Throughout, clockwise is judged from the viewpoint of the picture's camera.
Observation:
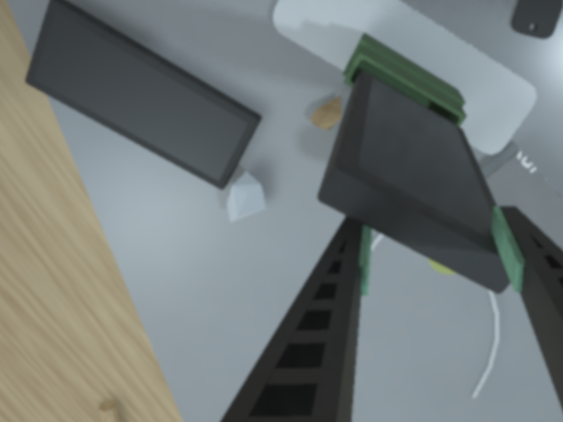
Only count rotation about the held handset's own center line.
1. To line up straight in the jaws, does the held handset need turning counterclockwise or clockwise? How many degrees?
counterclockwise, 32 degrees

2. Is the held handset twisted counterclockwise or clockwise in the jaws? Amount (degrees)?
clockwise, 32 degrees
